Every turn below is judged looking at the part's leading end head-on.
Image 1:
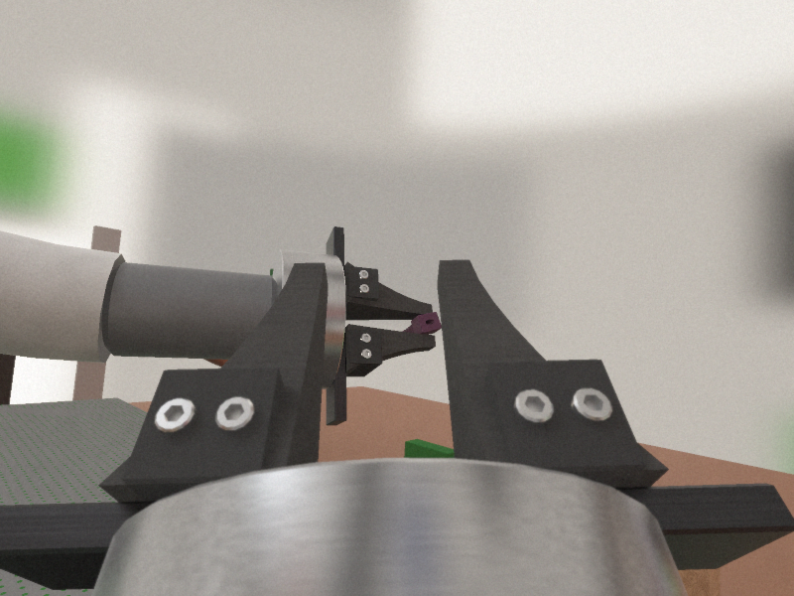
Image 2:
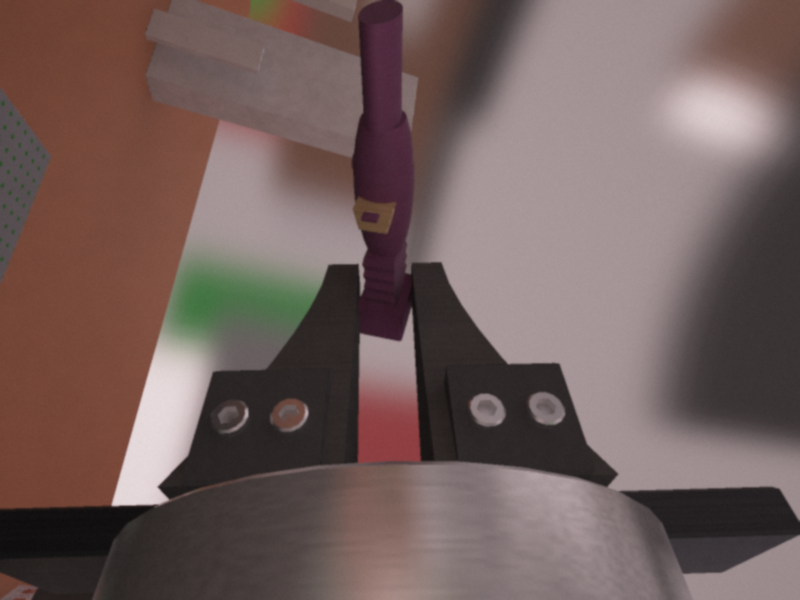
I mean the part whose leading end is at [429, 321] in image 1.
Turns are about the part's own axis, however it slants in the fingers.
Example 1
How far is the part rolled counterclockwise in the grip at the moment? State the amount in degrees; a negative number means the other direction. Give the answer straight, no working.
16
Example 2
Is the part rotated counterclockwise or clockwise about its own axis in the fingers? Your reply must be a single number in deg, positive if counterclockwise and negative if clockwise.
16
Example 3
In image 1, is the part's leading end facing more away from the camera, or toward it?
Toward
